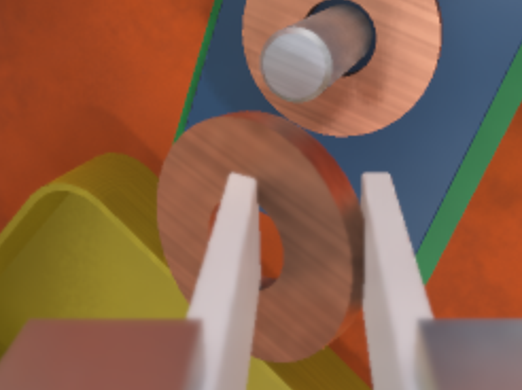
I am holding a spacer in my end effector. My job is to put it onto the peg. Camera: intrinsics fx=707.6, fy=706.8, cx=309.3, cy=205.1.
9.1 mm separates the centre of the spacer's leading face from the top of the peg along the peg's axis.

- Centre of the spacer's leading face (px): [266, 233]
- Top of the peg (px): [293, 66]
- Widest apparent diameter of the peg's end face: 66 px
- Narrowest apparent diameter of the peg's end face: 61 px
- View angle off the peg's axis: 20°
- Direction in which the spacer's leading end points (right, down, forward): [0.60, -0.27, 0.76]
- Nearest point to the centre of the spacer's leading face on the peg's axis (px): [276, 77]
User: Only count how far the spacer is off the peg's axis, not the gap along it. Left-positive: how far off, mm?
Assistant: 2.2 mm
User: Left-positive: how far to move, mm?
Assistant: -2.2 mm
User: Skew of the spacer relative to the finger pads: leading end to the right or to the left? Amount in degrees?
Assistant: Hard to tell from this view: probably between 3° right and 56° right. I'd look again from closer, or from another side.
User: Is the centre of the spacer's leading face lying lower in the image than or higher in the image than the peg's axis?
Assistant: Lower
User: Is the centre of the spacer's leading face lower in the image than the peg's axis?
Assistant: Yes
